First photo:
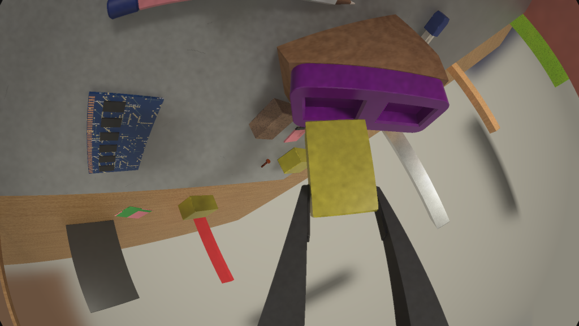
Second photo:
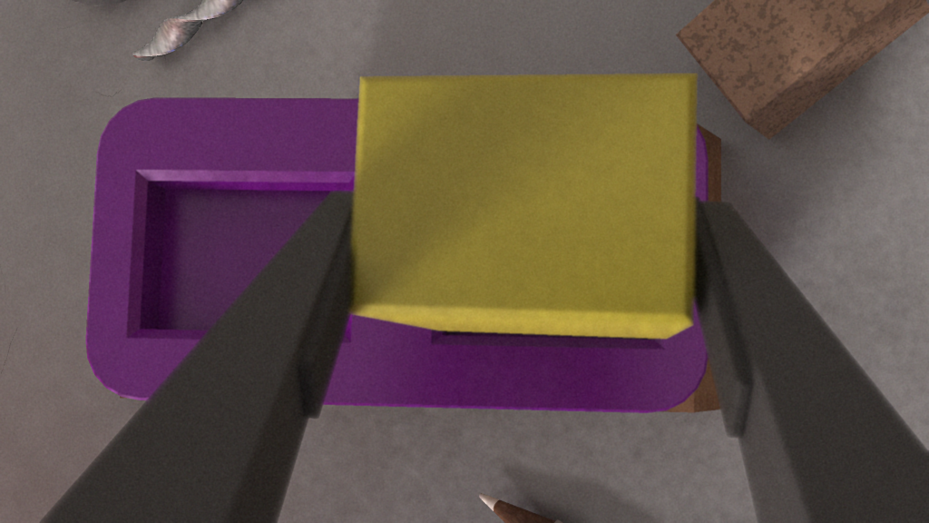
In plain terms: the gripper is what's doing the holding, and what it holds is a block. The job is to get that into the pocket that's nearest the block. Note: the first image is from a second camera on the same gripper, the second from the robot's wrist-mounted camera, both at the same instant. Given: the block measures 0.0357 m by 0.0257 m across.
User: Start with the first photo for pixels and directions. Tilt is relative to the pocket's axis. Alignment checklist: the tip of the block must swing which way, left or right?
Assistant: right

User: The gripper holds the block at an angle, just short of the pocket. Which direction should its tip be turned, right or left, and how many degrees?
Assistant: Right, 6 degrees
